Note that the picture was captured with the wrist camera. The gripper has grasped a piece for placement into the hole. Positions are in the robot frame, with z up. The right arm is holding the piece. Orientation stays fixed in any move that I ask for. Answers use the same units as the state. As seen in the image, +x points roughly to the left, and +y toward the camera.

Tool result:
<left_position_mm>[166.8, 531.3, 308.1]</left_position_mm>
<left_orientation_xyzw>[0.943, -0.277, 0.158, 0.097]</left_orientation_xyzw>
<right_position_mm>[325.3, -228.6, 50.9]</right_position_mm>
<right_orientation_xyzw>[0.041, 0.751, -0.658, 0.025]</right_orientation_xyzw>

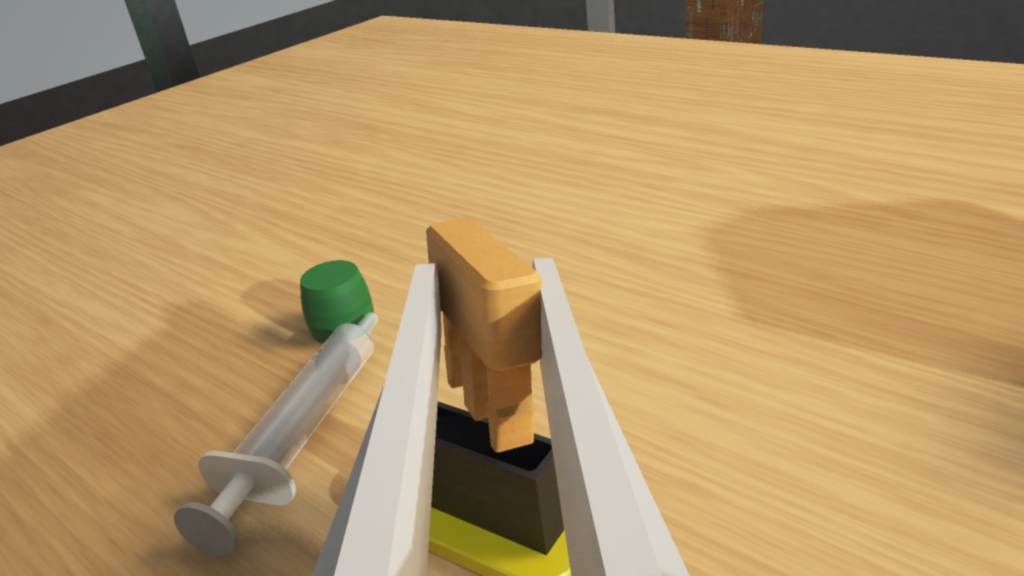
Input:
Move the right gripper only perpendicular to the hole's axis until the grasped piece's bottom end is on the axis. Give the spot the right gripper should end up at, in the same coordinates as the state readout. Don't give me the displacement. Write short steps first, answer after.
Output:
Now at [325.3, -228.6, 50.9]
Move by [3.1, 1.1, 0.0]
x: 325.3 + 3.1 = 328.4
y: -228.6 + 1.1 = -227.5
z: 50.9 + 0.0 = 50.9
Final answer: [328.4, -227.5, 50.9]
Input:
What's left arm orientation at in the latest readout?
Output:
[0.943, -0.277, 0.158, 0.097]
